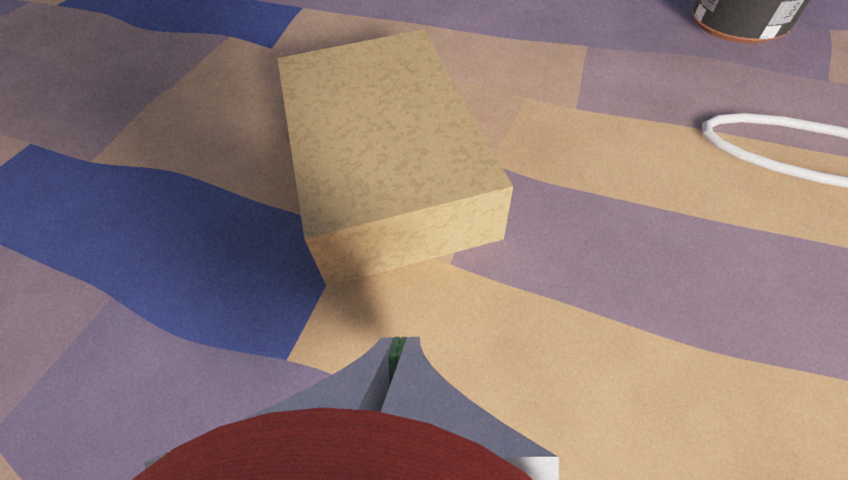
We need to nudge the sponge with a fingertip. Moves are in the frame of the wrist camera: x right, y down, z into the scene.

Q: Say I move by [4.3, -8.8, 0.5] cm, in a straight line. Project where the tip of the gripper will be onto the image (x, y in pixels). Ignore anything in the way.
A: [546, 63]

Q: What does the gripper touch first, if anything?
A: Nothing

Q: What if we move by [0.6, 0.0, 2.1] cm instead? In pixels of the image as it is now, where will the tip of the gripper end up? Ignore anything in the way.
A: [421, 346]

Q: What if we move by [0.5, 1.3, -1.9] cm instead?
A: [416, 441]
